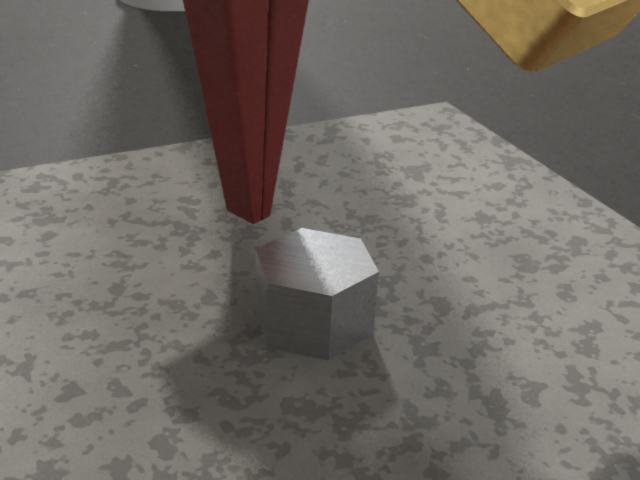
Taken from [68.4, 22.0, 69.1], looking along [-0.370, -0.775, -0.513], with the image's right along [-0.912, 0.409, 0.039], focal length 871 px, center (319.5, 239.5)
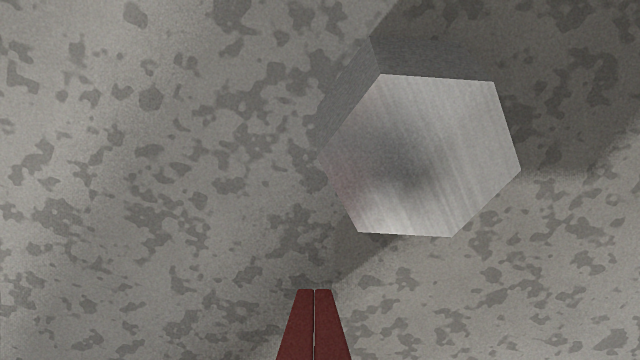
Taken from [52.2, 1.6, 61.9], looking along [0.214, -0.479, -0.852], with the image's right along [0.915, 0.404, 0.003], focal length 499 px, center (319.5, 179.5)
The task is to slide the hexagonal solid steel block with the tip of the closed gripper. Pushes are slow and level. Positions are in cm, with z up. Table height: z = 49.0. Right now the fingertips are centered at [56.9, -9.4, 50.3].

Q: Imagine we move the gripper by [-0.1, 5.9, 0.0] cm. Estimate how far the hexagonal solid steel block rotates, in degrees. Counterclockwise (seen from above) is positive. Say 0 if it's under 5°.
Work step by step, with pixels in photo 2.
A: The push goes from [314, 305] to [397, 157].
In photo 2, it goes mostly up.
The center of mass is at [410, 135].
The push's line passes through the center of mass.
Pushing up, through the center of mass, slides it with almost no turn.
Answer: 0

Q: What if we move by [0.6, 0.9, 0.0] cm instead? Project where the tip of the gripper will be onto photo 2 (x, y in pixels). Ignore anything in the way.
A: [344, 292]
